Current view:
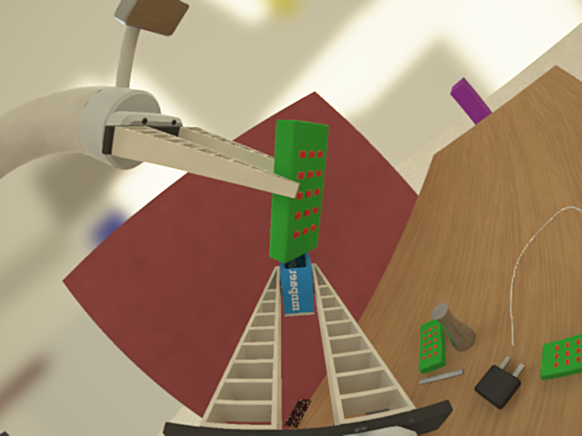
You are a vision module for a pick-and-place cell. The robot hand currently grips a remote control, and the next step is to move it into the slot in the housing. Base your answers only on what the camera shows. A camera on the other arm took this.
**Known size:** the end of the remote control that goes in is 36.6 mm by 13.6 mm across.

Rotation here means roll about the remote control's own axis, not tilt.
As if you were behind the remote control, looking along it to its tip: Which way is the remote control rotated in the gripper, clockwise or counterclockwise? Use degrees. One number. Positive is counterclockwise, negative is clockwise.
-23
